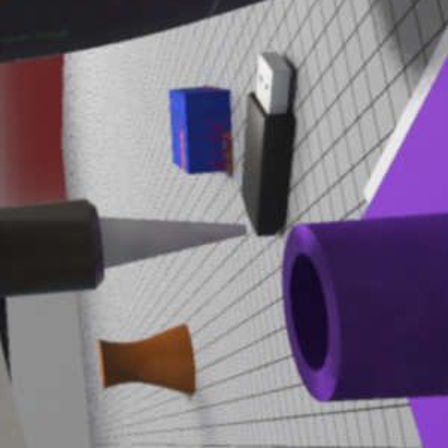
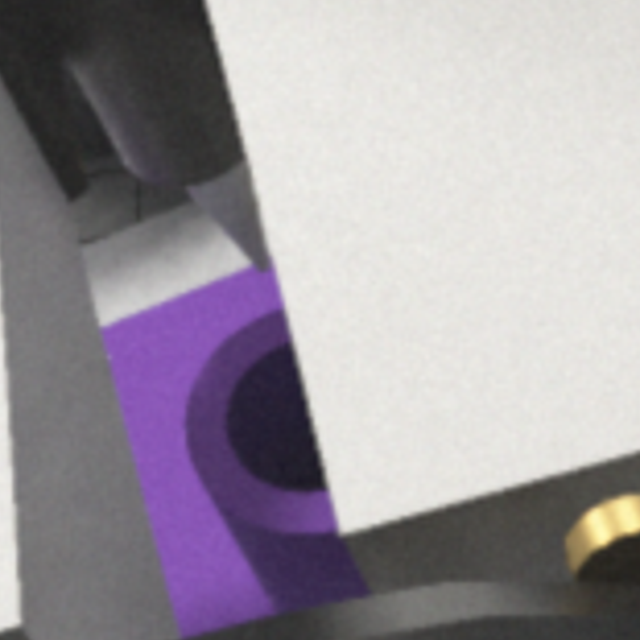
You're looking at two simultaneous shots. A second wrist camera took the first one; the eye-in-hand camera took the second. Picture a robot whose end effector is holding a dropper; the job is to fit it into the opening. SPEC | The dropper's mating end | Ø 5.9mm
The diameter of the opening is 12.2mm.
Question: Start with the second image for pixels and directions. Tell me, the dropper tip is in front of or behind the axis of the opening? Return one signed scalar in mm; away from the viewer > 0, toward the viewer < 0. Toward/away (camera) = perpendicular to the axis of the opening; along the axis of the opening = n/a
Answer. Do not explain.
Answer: 9.4
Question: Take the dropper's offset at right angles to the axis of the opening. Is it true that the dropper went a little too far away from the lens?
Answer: Yes
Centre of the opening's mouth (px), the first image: (308, 311)
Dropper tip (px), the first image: (245, 229)
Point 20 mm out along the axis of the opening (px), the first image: (109, 324)
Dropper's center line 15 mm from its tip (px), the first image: (104, 242)
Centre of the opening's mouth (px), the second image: (310, 413)
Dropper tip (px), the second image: (263, 265)
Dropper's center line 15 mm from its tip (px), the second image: (197, 139)
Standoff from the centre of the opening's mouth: 4.5 mm
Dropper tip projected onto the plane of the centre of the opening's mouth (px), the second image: (282, 301)
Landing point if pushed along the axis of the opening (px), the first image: (289, 226)
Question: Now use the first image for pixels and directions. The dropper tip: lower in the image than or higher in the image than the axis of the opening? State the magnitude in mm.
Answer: 9.1 mm higher
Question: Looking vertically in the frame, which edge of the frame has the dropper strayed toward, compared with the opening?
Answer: The top edge
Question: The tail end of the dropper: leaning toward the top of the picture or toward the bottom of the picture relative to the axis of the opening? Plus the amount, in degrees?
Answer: 1° down
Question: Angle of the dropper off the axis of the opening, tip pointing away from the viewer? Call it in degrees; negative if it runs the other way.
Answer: 0
